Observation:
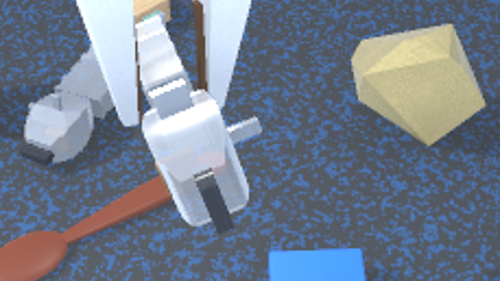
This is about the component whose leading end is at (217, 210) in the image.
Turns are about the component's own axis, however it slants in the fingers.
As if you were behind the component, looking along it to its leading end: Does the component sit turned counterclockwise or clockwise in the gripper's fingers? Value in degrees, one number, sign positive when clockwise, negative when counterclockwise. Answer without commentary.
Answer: 18

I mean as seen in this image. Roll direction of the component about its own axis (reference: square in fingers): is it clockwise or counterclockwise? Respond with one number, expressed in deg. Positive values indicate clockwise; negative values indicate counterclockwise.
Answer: -18

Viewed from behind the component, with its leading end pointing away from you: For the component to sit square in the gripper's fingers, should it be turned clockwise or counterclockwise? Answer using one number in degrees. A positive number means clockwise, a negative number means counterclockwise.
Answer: -18
